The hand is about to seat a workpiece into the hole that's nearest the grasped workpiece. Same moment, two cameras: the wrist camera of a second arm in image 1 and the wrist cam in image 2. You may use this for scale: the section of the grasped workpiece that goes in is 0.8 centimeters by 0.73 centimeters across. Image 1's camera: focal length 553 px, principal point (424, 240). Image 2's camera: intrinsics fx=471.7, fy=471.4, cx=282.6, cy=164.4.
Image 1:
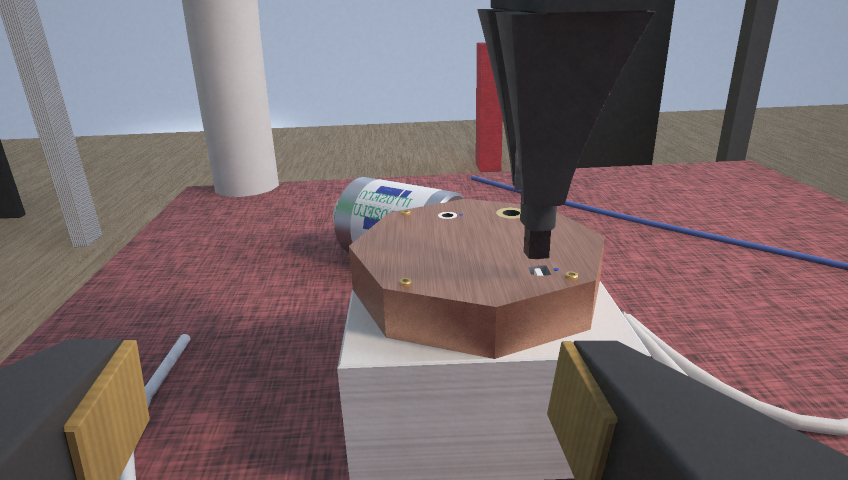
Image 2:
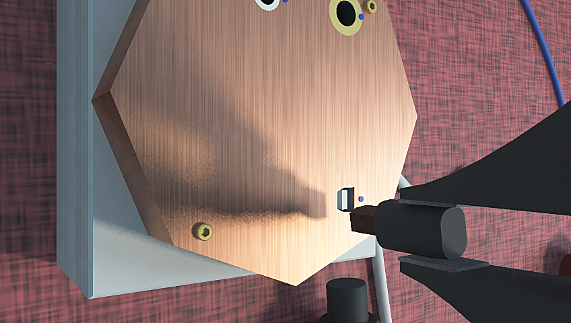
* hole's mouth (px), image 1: (539, 270)
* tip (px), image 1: (535, 254)
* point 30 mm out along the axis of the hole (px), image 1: (543, 195)
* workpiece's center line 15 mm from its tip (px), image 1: (537, 216)
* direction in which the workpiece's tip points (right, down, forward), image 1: [0.03, 0.92, 0.40]
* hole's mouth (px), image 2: (346, 199)
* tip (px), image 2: (358, 219)
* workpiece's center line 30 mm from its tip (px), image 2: (438, 230)
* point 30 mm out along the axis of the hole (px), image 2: (418, 206)
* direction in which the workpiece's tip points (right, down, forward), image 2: [-0.55, 0.00, 0.83]
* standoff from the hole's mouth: 9.3 mm
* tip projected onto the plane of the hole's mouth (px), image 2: (339, 216)
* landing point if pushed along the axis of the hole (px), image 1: (534, 277)
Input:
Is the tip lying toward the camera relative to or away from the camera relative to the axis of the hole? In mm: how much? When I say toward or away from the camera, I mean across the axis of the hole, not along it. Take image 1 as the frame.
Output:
toward, 6.0 mm
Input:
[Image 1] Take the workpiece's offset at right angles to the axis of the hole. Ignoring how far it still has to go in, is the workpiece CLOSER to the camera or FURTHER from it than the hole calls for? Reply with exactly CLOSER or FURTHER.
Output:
CLOSER
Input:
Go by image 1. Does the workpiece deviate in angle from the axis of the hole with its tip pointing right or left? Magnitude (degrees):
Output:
0°
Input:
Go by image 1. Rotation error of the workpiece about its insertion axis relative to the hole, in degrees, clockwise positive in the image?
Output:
-8
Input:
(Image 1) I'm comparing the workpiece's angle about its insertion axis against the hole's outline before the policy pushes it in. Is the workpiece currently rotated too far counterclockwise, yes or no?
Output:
Yes.
